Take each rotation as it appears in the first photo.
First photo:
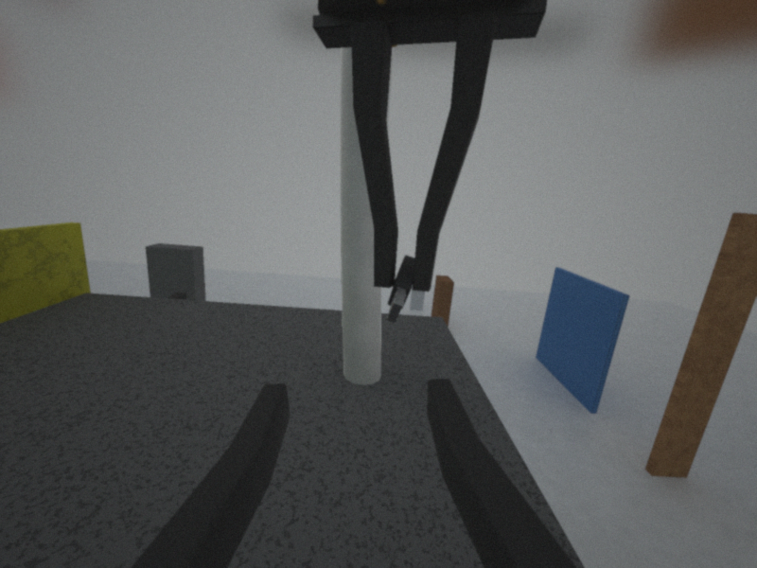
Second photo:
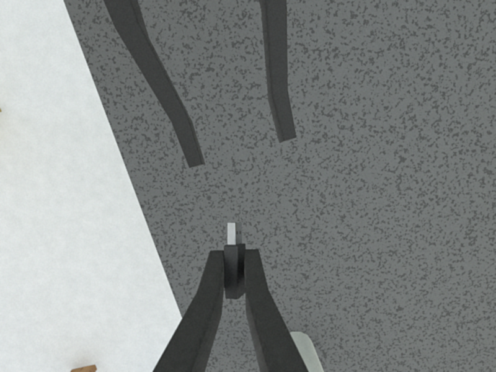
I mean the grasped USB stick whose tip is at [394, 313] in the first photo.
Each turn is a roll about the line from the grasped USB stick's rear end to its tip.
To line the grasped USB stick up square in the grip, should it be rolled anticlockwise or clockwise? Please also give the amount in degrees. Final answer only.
18° anticlockwise
